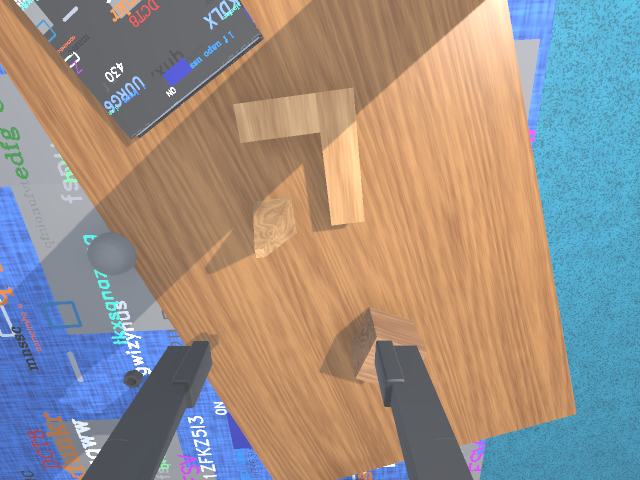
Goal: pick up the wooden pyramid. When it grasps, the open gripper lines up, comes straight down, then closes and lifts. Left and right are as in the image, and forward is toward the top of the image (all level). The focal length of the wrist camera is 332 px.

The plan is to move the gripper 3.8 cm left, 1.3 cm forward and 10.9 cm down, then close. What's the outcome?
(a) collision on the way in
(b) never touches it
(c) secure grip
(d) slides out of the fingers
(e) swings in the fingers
d
